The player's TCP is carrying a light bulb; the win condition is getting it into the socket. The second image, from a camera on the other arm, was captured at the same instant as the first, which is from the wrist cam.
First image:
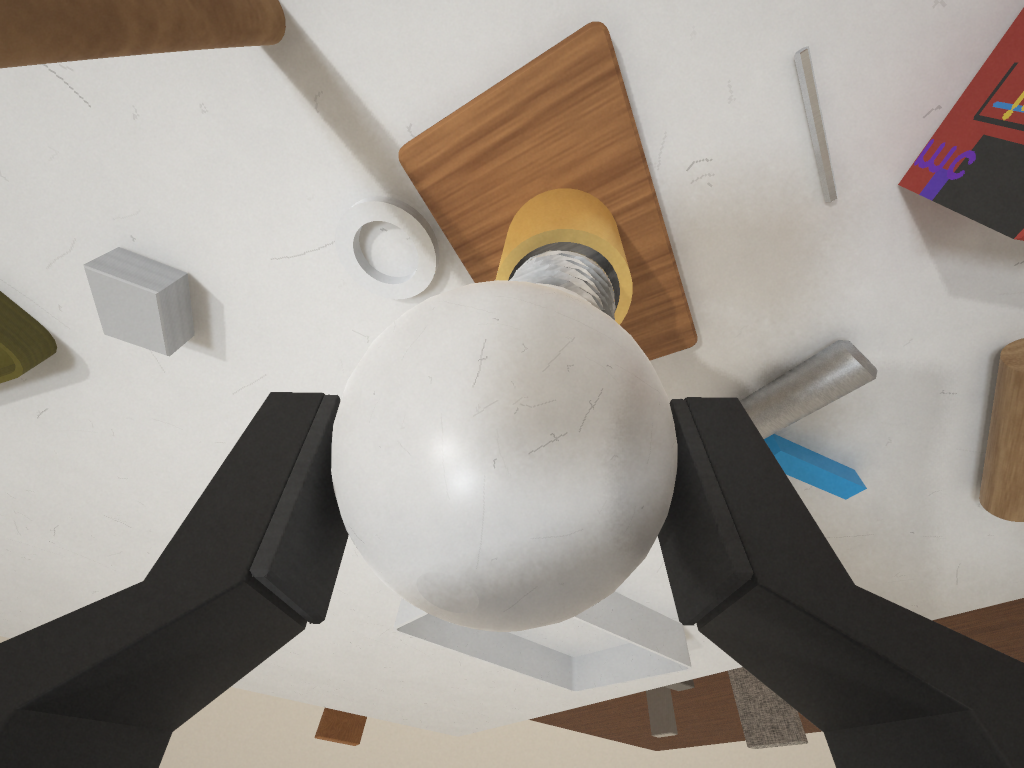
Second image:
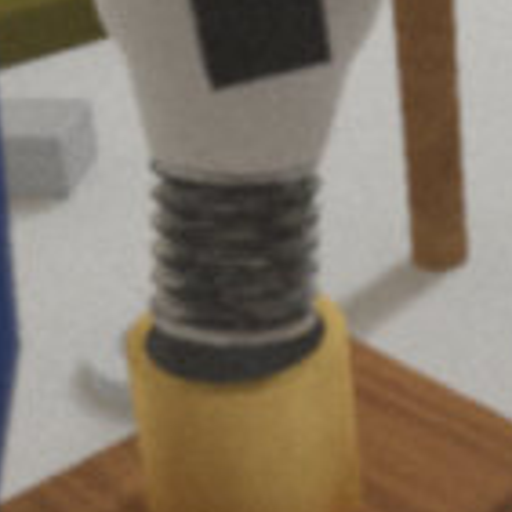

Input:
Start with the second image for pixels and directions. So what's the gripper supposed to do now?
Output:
Swing the light bulb's tail end 7 degrees to the left and 10 degrees toward the viewer, pivoting on its leading end. Then push it straight in.
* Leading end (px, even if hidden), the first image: (561, 302)
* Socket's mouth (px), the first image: (561, 297)
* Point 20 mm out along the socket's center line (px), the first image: (562, 345)
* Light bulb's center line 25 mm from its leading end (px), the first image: (542, 349)
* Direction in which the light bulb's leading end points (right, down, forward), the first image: [0.24, -0.52, 0.82]
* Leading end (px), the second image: (233, 318)
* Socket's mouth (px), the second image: (235, 334)
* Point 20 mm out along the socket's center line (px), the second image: (220, 215)
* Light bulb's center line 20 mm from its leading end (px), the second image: (235, 189)
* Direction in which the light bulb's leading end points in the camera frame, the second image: [-0.02, 0.97, 0.26]
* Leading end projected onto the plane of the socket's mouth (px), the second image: (235, 333)
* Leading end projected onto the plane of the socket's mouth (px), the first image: (561, 296)
